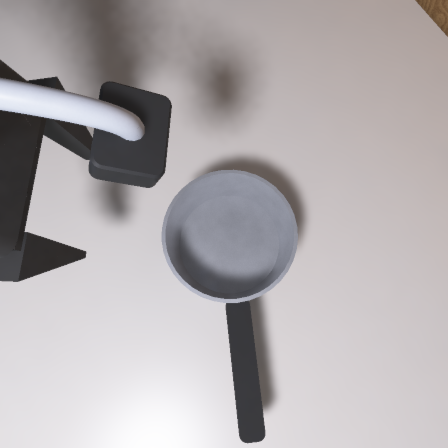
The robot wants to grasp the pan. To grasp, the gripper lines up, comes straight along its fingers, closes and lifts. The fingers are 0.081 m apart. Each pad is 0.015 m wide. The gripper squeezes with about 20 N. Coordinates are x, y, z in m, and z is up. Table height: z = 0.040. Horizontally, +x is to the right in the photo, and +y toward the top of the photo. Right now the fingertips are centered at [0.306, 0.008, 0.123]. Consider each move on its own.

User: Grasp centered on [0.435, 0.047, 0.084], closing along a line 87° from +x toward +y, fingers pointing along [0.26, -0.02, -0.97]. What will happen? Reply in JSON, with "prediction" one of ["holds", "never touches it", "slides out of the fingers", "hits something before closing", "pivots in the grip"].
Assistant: {"prediction": "pivots in the grip"}

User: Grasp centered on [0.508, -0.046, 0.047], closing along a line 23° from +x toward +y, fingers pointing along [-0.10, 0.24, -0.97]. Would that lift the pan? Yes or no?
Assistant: No

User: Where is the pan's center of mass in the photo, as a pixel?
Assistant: [230, 248]
